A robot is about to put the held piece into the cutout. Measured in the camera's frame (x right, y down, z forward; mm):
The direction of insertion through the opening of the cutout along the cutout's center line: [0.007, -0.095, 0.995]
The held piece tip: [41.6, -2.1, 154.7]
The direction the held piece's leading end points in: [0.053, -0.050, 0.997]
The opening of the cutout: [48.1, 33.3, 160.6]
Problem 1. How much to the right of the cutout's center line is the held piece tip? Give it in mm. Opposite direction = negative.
-6.5

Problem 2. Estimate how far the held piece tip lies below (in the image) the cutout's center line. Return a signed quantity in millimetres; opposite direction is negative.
-35.8

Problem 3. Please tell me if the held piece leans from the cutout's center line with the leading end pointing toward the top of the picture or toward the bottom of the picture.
down

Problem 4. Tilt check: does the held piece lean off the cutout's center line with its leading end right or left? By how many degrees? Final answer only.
right, 3°
